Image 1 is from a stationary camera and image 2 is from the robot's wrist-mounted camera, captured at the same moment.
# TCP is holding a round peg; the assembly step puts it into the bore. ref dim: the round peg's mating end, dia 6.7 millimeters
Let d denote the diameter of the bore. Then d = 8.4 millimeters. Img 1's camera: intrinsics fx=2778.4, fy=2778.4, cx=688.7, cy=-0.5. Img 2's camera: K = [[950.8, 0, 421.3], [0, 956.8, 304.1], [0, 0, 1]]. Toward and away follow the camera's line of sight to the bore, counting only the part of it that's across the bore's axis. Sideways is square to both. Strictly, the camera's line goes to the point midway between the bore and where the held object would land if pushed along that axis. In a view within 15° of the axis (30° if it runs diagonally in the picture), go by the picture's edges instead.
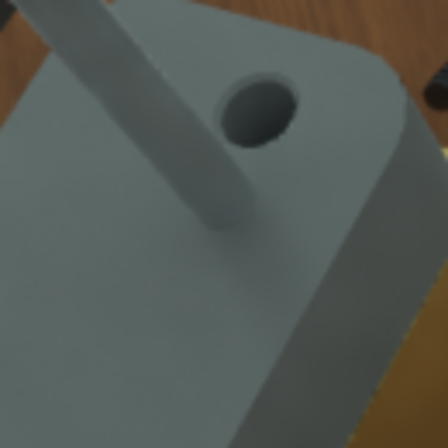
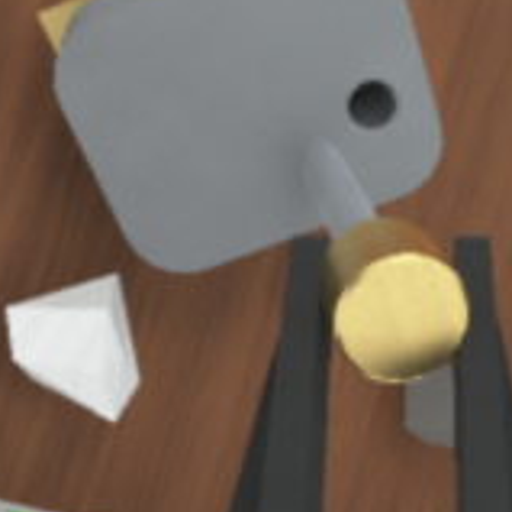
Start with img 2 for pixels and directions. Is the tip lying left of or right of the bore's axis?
Left
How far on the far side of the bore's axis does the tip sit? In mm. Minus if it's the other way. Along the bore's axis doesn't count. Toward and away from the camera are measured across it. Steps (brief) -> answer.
Img 2: tip at (318, 156), bore at (372, 106)
Img 1: tip at (226, 202), bore at (255, 110)
Let g be the gap along the axis, d the offset away from img 2's camera, and s the offset to the right in img 2
s ≈ -12.4 mm
In img 2 it looks 1.3 mm out along the axis: 0.35 g + 0.93 d + 0.1 s = 1.3
In img 1 it looks -6.1 mm out along the axis: 0.65 g - 0.56 d + 0.52 s = -6.1
Solving: g = 2.2 mm, d = 1.9 mm
So: 1.9
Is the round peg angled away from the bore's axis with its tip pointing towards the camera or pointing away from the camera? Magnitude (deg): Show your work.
If it were straight, the round peg would be seen about 22° from end-on
It's seen about 17° from end-on
Its tail end leans 22 - 17 = 5° towards the camera, so its tip points away from the camera
So: Away, 5°
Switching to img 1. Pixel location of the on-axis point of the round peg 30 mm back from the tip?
(85, 34)
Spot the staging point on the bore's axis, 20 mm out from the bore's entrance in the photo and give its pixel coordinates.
(182, 3)
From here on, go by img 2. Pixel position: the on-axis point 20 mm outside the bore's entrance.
(400, 144)
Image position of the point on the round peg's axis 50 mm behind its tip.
(372, 260)
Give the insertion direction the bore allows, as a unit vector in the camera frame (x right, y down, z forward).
[-0.25, -0.47, 0.85]
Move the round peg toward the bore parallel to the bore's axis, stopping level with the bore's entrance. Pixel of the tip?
(316, 152)
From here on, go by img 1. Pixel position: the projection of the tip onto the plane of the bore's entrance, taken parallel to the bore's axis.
(234, 213)
